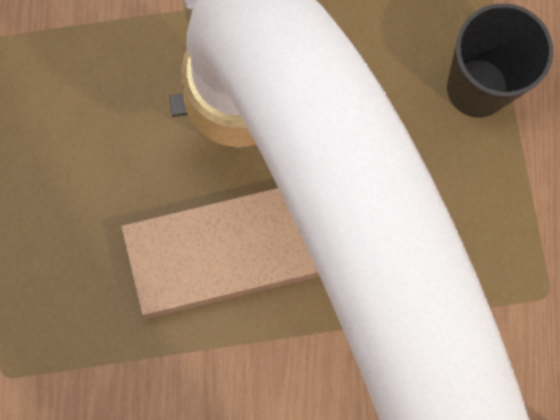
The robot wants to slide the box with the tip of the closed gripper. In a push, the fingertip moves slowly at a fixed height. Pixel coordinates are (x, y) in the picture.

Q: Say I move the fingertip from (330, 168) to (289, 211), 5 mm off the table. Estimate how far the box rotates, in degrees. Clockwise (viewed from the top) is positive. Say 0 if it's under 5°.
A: 0
